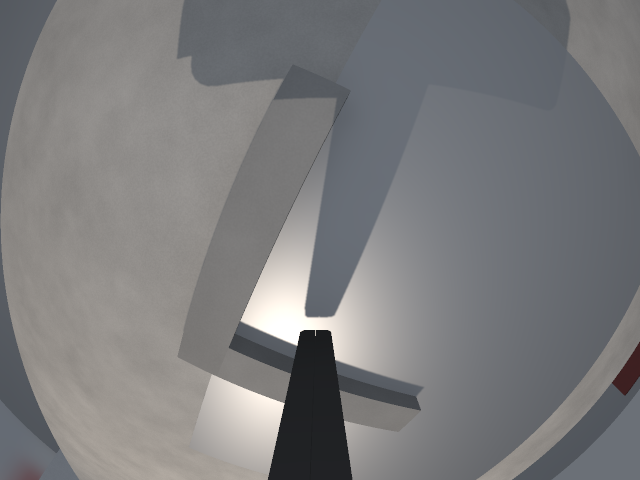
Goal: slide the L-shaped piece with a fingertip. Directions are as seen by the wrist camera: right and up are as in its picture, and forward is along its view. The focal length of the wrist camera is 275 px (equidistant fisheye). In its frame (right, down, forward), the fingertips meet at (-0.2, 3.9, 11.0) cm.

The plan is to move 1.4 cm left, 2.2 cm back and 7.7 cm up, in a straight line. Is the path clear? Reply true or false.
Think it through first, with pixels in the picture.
Path of the gripper's tip: (315, 333) to (272, 130)
Height above the table: 0.7 cm to 0.7 cm
After 4.1 cm, a finger hits the L-shaped piece at (276, 237).
Answer: false
